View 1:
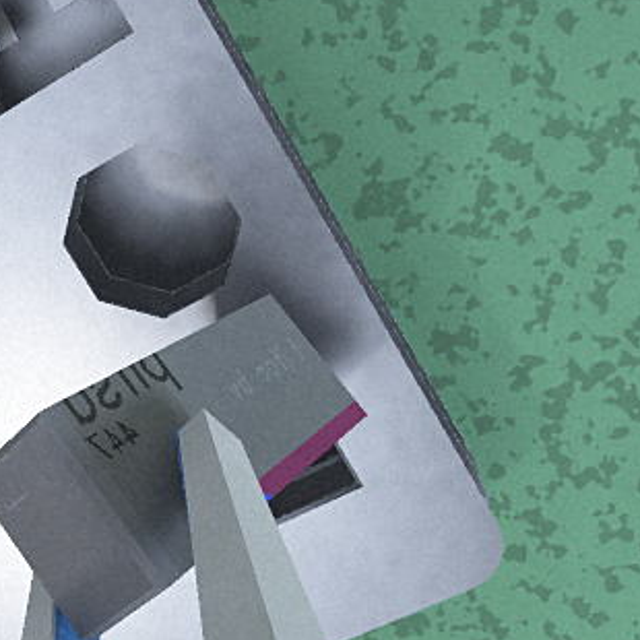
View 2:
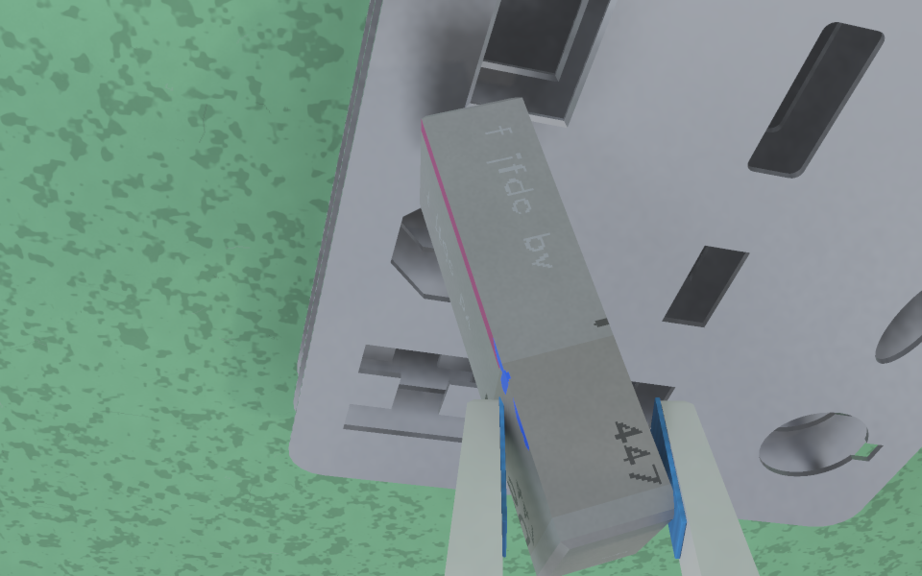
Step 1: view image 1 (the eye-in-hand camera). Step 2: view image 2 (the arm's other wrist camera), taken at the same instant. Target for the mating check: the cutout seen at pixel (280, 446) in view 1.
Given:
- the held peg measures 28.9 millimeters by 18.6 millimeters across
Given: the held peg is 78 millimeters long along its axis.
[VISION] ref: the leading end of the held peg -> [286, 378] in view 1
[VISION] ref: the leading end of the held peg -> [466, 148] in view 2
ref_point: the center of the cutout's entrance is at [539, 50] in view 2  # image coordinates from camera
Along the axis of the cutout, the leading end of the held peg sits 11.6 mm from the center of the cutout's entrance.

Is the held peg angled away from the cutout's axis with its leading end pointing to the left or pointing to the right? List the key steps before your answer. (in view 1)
Leading end at [286, 378]
50 mm back along its center line: [160, 464]
If it were straight, that would be at [289, 502]
The difference has a component of 130.0 px to the left
At about 6.5 px/mm, that's 130.0 / 6.5 = 20.0 mm
Its rear end leans asin(20.0 / 50) = 24° that way, so its leading end points to the right
So: right
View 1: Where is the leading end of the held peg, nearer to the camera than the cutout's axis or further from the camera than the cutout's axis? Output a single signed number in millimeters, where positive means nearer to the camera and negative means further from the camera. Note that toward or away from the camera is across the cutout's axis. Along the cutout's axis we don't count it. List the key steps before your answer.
View 1: leading end at [286, 378], cutout at [280, 446]
View 2: leading end at [466, 148], cutout at [539, 50]
Let g be the gap along the axis, d the offset away from view 1's camera, and s the offset to the right in view 1
s ≈ 1.4 mm
In view 1 it looks -13.0 mm out along the axis: 0.43 g + 0.9 d - 0.01 s = -13.0
In view 2 it looks 15.1 mm out along the axis: 0.53 g - 0.5 d - 0.69 s = 15.1
Solving: g = 11.5 mm, d = -19.9 mm
So: 19.9
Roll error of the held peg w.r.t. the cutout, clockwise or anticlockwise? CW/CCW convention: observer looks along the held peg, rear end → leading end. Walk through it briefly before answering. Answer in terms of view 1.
Across its leading end, its midline runs from [244, 324] to [330, 433]
Matched to the cutout, that would run from [256, 316] to [316, 441]
So it's rolled about 14° anticlockwise
So: anticlockwise
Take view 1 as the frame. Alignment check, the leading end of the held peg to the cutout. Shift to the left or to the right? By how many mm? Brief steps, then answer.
Leading end at [286, 378], cutout at [280, 446]
Gap along the axis ≈ 11.6 mm
Pushed straight in, it lands at [286, 357]
Its miss has a component of 6.8 px to the right
Scale that way ≈ 4.93 px/mm
Offset = 6.8 / 4.93 = 1.4 mm
So: left, 1.4 mm
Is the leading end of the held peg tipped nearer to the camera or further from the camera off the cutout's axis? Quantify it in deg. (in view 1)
further, 5°
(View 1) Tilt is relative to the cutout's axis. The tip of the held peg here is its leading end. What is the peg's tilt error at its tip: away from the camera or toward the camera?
The tip is off by 5° away from the camera.
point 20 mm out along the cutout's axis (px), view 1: [281, 491]
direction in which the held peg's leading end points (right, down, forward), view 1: [0.55, -0.21, 0.81]
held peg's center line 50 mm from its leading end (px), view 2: [548, 388]
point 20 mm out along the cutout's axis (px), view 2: [550, 111]
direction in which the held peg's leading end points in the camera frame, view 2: [-0.28, -0.87, 0.40]
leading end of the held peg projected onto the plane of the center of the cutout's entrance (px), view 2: [463, 113]
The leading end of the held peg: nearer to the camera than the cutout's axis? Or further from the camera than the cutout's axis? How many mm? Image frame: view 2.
further, 11.9 mm
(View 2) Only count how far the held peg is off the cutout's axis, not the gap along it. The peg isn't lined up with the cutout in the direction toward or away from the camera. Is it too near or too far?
Too far
